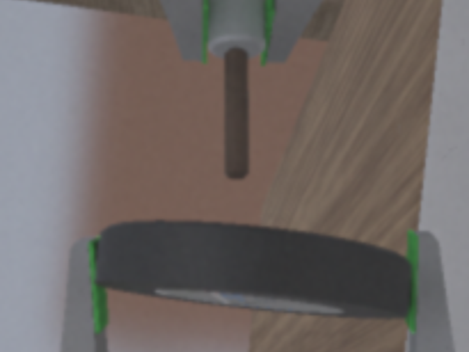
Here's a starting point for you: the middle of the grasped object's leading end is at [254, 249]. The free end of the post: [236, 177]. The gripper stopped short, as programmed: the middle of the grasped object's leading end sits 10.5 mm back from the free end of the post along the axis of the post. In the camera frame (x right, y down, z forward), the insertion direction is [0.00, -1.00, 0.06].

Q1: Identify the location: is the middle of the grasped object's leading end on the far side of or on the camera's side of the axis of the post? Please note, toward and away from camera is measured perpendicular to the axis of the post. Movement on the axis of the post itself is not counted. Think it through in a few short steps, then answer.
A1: Leading end at [254, 249], post at [236, 177]
Gap along the axis ≈ 10.5 mm
Pushed straight on, it lands at [254, 191]
Its miss has a component of 13.4 px away from the camera
Scale that way ≈ 1.3 px/mm
Offset = 13.4 / 1.3 = 10.3 mm
Answer: Far side
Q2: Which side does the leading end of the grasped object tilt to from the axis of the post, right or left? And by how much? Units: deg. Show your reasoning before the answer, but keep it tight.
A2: Leading end at [254, 249]
10 mm back along its center line: [248, 304]
If it were straight, that would be at [254, 305]
The difference has a component of 6.2 px left
At about 5.64 px/mm, that's 6.2 / 5.64 = 1.1 mm
Its rear end leans asin(1.1 / 10) = 6° that way, so its leading end points right
Answer: Right, 6°
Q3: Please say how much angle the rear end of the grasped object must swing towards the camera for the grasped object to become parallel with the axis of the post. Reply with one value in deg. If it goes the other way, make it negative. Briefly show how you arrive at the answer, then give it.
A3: If it were straight, the grasped object would be seen about 82° from end-on
It's seen about 83° from end-on
Its rear end leans 83 - 82 = 1° away from the camera, so its leading end points towards the camera
Answer: 1
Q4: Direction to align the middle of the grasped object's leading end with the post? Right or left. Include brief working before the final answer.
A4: Leading end at [254, 249], post at [236, 177]
Gap along the axis ≈ 10.5 mm
Pushed straight on, it lands at [254, 191]
Its miss has a component of 17.8 px right
Scale that way ≈ 5.81 px/mm
Offset = 17.8 / 5.81 = 3.1 mm
Answer: Left
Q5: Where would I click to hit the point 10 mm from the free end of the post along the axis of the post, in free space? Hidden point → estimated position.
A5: [236, 237]
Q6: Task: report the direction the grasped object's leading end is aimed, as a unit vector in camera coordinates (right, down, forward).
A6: [0.11, -0.99, 0.05]
